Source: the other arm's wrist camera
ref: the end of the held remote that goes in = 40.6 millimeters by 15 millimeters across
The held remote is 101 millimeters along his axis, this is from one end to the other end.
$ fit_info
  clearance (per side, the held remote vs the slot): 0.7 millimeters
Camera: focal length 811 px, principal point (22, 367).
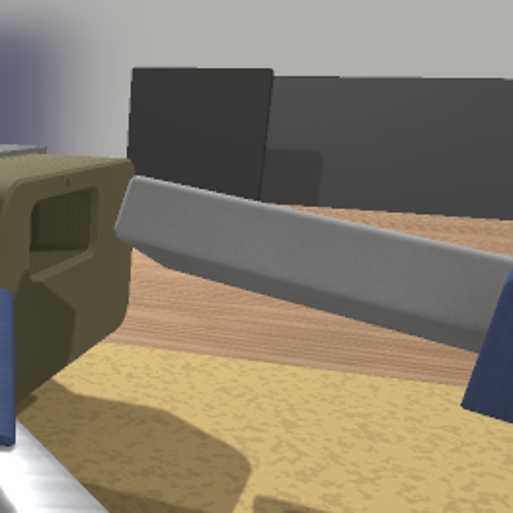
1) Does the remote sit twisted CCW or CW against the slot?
It sits twisted 21° CW.
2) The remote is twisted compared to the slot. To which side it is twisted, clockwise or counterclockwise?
Clockwise
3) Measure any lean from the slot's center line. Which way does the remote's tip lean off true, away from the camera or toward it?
Away
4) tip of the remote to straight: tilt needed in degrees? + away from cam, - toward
-7°
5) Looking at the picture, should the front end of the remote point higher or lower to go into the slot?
lower
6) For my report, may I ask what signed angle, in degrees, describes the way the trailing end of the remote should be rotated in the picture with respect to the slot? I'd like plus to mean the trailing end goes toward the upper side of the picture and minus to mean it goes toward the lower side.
+8°
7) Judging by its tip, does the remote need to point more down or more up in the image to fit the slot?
down
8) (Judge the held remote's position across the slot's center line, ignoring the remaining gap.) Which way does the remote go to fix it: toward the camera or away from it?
Toward the camera, 7.5 mm.
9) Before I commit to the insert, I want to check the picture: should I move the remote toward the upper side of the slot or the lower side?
Move it toward the lower side in the picture.
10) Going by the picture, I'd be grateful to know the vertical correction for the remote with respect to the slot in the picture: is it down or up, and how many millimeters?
Down, 3.6 mm
